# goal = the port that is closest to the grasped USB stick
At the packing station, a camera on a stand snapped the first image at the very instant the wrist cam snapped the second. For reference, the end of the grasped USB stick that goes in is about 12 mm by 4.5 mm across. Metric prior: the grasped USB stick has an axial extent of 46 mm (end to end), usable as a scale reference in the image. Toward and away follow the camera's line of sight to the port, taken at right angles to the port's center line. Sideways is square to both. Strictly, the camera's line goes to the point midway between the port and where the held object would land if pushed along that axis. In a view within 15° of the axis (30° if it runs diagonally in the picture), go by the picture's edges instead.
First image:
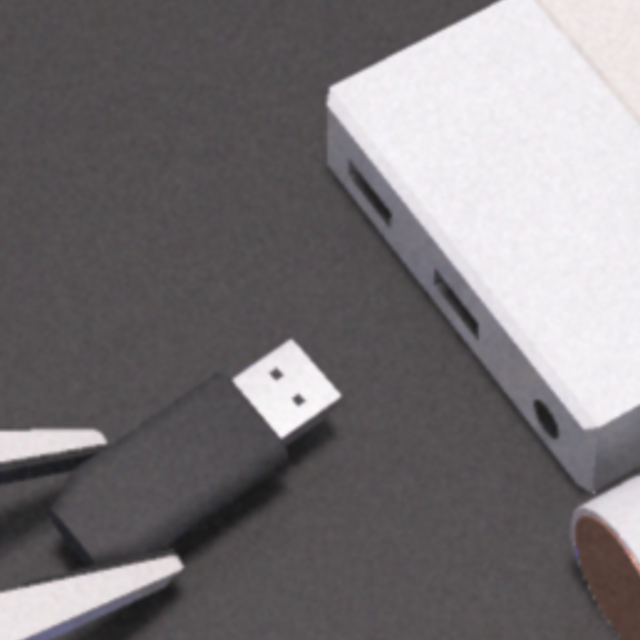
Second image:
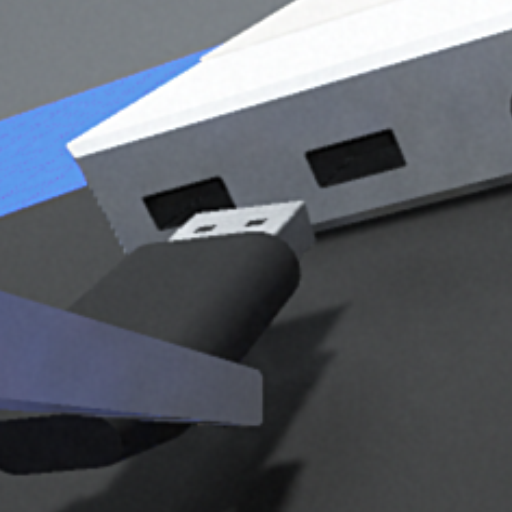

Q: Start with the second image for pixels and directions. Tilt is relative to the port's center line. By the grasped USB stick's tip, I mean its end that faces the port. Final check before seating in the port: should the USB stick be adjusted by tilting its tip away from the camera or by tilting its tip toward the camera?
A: It should be adjusted by tilting its tip 7.0° toward the camera.

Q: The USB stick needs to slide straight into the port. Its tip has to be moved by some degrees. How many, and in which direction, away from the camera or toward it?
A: 7.0 degrees, toward the camera.

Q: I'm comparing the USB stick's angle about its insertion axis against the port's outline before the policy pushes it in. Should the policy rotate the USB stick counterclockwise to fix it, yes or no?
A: Yes.

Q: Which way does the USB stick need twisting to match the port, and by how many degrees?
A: Counterclockwise, 9.1°

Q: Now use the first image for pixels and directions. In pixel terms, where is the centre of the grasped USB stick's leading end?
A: (315, 373)

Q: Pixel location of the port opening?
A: (456, 304)

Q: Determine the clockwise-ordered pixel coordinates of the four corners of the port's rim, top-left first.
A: (434, 266), (479, 323), (478, 341), (433, 284)

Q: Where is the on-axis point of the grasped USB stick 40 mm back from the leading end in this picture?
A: (104, 519)

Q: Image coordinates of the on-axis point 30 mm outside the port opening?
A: (289, 393)

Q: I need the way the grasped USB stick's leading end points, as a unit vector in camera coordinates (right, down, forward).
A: [0.76, -0.50, 0.42]

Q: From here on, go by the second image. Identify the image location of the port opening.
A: (355, 159)

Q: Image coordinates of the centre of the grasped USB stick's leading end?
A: (256, 227)

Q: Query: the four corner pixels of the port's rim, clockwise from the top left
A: (302, 152), (391, 127), (407, 166), (319, 189)

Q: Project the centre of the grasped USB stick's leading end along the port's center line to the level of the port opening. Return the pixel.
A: (349, 144)

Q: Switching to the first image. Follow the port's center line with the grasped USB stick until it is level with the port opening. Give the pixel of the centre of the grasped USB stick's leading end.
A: (456, 297)

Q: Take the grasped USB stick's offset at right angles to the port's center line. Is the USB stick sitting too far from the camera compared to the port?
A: No

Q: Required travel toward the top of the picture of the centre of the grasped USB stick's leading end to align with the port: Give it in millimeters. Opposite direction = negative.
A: -1
